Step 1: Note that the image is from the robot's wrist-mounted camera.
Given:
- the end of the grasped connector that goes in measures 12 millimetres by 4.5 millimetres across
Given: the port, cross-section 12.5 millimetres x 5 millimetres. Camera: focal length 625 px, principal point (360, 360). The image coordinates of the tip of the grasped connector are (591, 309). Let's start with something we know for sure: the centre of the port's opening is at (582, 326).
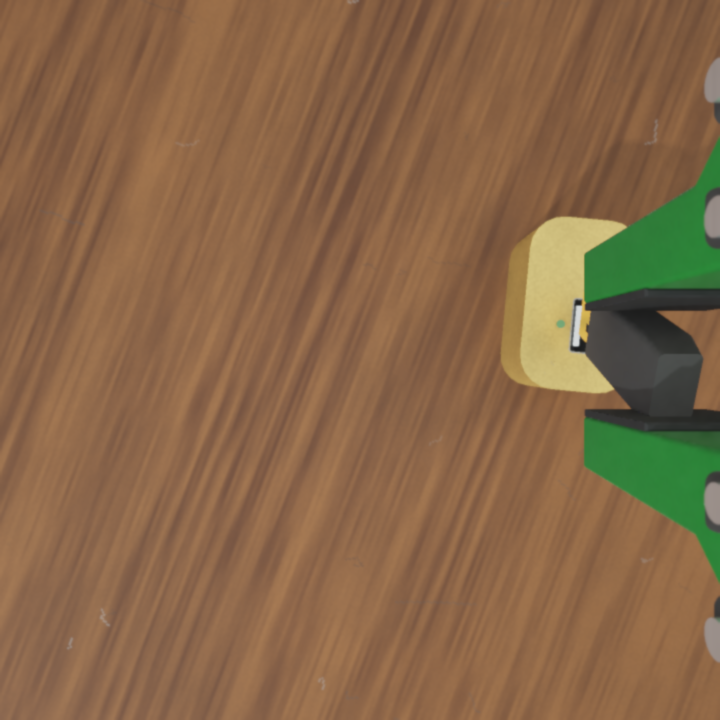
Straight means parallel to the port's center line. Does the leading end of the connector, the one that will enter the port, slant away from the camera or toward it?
away
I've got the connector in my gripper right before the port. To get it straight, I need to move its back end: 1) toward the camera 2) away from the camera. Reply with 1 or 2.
2
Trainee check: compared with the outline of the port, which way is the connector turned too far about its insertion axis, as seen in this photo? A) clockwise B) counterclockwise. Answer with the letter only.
B
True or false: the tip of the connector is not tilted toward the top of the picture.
False
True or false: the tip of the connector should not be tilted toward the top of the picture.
True
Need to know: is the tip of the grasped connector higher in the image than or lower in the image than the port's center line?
Higher
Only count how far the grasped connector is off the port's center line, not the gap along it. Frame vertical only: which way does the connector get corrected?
Toward the bottom
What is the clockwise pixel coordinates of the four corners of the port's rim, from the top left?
(574, 298), (595, 300), (590, 353), (569, 351)
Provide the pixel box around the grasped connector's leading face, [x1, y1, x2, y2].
[578, 283, 604, 334]
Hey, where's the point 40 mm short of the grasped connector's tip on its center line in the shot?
(664, 376)
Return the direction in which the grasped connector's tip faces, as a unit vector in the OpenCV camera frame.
[0.04, -0.36, 0.93]
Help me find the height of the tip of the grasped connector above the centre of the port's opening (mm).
6.2 mm
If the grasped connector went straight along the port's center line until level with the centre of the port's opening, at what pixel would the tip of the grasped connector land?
(581, 311)
